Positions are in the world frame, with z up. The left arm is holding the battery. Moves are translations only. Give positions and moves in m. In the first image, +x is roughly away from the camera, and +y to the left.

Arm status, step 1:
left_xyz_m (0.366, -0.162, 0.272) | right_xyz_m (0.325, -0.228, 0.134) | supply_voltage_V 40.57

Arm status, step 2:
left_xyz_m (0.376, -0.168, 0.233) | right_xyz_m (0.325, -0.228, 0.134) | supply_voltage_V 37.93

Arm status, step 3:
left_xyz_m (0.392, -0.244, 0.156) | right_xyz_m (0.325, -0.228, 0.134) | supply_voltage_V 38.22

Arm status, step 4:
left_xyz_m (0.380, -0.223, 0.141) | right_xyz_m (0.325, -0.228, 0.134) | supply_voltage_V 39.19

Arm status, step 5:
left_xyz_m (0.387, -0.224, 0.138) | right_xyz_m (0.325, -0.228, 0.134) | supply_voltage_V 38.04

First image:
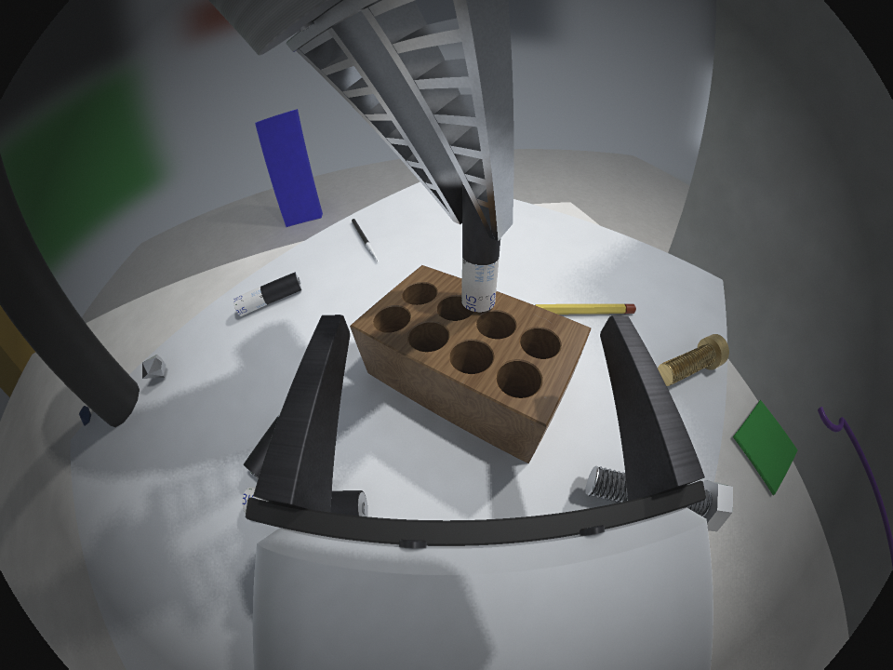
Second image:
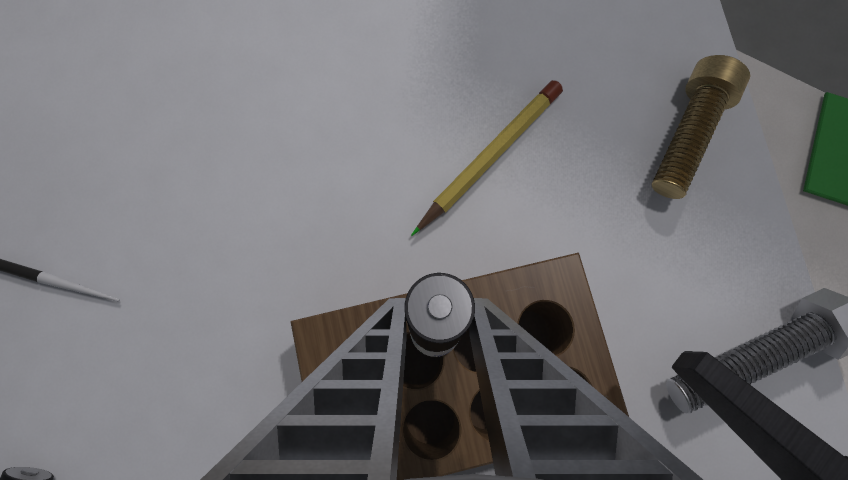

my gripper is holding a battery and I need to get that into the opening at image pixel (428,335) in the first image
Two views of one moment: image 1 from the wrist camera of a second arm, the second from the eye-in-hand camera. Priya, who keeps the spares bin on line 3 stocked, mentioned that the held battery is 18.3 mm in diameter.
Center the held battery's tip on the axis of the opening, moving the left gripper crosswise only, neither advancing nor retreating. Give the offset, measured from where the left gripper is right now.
(-0.026, 0.023, 0.000)
